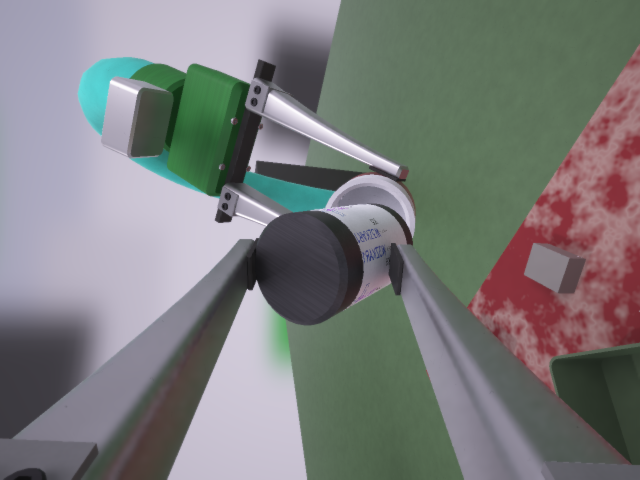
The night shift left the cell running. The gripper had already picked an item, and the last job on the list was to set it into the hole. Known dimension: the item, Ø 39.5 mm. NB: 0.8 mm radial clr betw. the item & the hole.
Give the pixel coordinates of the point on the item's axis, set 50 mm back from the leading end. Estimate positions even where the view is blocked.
(319, 262)
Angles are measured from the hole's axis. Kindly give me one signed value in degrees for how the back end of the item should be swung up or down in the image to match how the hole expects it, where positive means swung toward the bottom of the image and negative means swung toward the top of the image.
+6°
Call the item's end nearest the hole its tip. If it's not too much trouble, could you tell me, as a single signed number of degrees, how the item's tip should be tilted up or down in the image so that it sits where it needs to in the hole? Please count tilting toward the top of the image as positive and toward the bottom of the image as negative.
+6°
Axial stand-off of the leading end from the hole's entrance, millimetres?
Unclear when looking along the axis: about 17 to 40 mm. A look from the side would help.
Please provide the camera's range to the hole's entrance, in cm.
21.9 cm
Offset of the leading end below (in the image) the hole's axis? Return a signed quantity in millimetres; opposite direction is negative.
3.3
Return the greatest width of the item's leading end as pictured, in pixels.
74 px
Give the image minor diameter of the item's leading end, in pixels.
67 px
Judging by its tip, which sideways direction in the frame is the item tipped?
Right
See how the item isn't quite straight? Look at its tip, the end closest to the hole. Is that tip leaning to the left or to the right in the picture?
Right
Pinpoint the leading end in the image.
(374, 244)
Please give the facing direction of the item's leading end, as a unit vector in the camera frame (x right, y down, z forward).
[0.53, -0.13, 0.84]
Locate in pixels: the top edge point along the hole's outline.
(369, 186)
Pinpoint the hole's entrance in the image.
(367, 223)
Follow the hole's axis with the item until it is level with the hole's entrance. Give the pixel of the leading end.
(380, 230)
